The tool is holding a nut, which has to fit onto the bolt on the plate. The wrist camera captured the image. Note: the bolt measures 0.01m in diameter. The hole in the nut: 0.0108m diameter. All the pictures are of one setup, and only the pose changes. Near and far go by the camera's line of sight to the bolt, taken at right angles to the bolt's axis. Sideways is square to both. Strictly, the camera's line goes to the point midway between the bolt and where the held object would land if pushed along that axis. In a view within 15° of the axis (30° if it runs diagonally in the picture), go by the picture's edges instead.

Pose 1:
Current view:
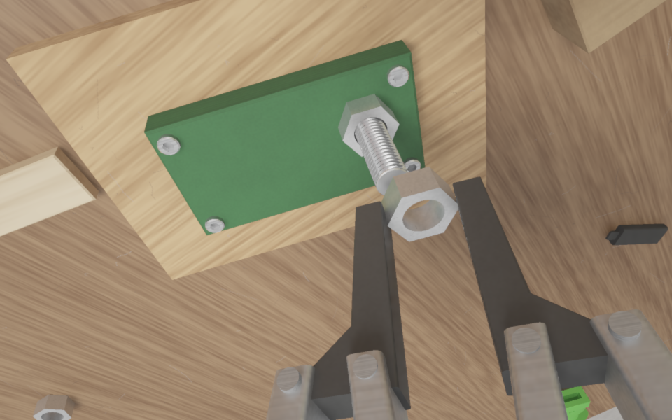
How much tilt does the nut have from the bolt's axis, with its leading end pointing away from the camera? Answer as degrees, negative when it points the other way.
-1

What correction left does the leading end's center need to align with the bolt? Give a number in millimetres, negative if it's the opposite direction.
+3.7

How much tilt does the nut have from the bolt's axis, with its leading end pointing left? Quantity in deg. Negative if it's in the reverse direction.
-2
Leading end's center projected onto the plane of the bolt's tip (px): (406, 178)

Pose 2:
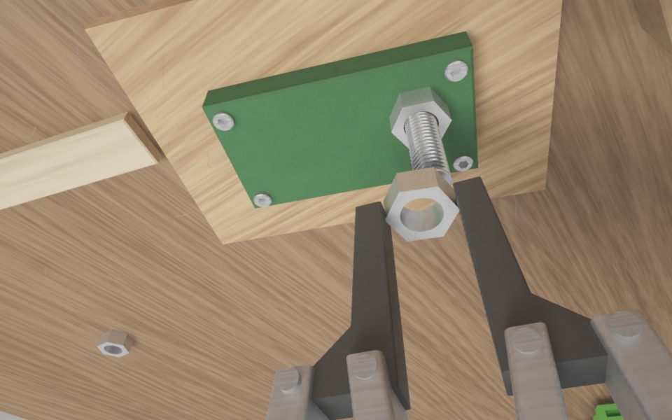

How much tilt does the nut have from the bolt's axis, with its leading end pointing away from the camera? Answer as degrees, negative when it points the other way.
+7

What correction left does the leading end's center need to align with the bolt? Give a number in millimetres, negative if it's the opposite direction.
-4.5

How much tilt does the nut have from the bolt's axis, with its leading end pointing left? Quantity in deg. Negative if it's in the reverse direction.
0
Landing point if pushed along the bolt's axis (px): (416, 184)

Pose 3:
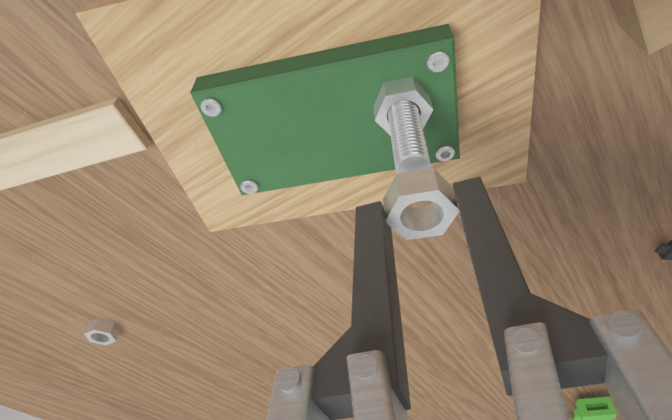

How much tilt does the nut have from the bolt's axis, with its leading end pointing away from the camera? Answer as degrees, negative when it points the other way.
0

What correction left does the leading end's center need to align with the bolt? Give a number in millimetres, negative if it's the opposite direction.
0.0

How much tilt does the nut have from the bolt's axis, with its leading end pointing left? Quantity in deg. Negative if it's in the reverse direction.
0
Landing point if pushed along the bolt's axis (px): (413, 169)

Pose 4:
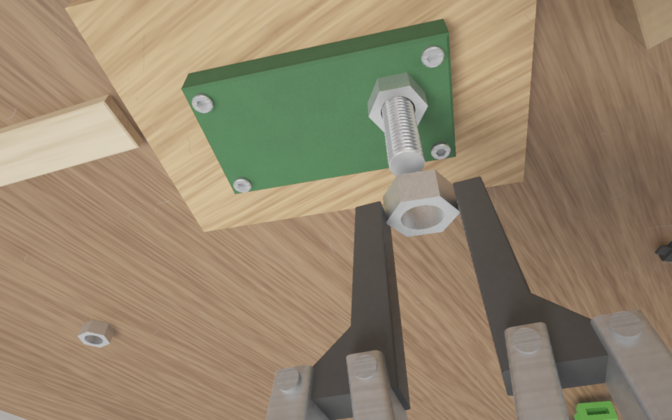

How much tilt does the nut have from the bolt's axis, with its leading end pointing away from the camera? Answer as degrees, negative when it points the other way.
-11

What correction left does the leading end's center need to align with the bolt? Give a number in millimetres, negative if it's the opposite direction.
+1.7
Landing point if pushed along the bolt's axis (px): (414, 169)

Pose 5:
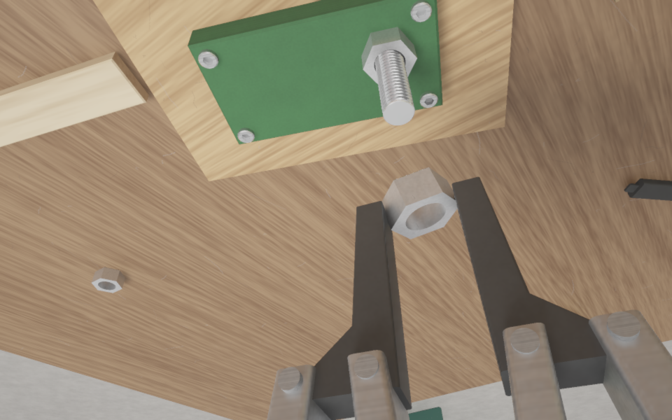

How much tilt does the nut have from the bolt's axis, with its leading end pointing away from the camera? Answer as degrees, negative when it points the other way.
-6

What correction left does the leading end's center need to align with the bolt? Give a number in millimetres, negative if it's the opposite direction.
-0.1

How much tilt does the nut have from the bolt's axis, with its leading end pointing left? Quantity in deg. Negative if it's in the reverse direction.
+14
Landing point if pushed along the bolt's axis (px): (398, 113)

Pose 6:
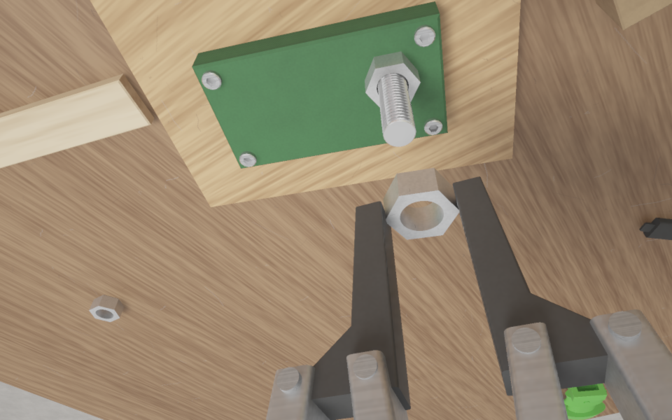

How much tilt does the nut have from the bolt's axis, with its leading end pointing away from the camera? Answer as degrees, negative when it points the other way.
0

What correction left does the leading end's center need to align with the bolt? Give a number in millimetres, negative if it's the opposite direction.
+2.5

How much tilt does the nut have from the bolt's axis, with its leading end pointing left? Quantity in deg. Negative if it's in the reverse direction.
-1
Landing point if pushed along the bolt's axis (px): (409, 138)
